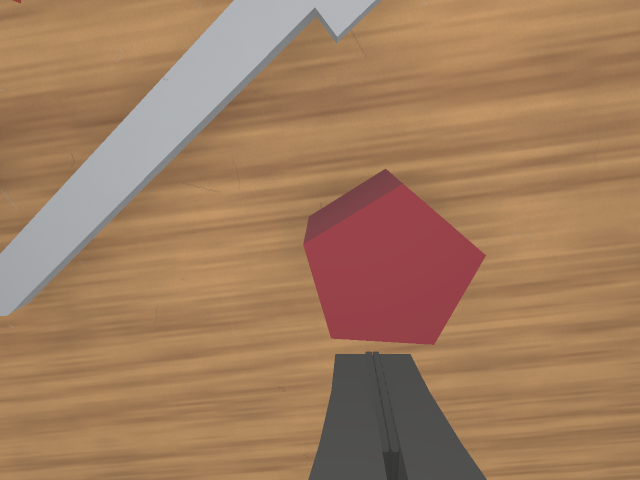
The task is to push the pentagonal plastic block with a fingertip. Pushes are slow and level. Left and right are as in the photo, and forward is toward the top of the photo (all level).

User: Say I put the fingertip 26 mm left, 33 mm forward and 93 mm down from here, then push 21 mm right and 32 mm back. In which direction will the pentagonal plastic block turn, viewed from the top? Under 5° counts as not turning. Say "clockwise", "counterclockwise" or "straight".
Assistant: counterclockwise
